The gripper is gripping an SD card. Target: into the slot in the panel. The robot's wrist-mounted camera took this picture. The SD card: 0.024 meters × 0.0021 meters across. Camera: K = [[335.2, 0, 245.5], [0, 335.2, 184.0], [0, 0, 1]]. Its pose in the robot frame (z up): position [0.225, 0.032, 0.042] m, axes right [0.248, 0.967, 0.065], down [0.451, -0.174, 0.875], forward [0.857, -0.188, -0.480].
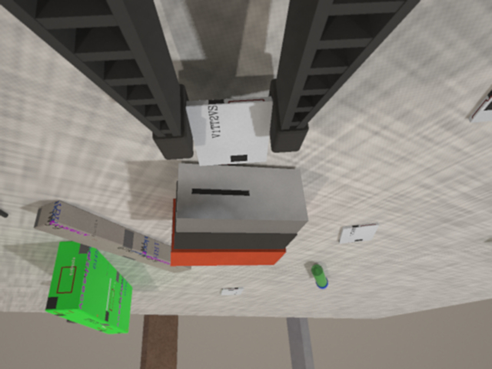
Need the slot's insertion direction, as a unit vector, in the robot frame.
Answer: [0.90, -0.44, 0.00]

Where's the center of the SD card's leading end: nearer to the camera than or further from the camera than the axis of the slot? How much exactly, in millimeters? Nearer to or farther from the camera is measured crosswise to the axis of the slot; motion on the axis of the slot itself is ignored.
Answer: 0.3 mm further

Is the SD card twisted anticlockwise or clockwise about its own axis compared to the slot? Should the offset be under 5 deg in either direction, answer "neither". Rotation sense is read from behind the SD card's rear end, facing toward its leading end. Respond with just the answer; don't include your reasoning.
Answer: neither

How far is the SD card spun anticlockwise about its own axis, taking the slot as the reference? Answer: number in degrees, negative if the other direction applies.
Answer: 0.8

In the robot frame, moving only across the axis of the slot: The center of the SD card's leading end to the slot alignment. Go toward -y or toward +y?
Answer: -y

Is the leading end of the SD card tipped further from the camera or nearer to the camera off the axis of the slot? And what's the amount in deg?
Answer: 4.5 deg further

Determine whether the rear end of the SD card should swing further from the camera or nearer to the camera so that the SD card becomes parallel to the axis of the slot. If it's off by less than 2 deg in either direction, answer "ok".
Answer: Further

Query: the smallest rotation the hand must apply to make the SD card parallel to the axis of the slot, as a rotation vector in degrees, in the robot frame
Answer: [-1, -1, -12]
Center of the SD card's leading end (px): [233, 161]
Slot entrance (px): [221, 192]
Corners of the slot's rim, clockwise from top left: [191, 188], [249, 190], [249, 196], [191, 194]
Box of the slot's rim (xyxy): [191, 188, 249, 196]
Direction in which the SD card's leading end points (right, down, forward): [0.00, 0.46, 0.89]
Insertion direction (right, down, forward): [-0.20, 0.48, 0.85]
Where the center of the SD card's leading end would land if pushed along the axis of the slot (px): [223, 192]
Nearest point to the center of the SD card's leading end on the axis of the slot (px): [230, 161]
